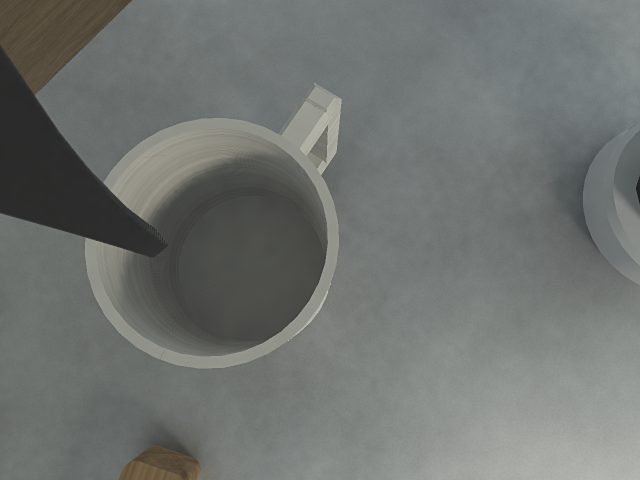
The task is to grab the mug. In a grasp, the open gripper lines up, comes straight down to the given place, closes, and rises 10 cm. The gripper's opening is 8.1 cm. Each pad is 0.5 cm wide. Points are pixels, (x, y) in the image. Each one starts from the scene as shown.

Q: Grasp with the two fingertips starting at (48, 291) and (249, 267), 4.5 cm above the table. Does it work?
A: Yes.

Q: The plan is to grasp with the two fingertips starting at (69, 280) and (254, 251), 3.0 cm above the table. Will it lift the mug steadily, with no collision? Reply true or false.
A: true

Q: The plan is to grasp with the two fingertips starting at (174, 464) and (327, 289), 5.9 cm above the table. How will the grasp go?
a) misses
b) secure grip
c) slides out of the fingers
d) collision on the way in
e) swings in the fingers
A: d

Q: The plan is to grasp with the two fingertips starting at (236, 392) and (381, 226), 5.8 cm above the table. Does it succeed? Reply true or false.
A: false

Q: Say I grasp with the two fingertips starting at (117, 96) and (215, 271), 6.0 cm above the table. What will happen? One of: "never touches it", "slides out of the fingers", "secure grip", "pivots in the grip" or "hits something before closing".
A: secure grip

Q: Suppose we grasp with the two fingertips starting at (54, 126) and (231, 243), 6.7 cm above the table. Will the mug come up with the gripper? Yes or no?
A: Yes

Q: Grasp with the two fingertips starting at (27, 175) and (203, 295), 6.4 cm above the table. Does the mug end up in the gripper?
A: Yes

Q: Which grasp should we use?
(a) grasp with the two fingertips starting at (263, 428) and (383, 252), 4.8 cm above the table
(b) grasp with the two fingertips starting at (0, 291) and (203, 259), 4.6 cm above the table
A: (b)
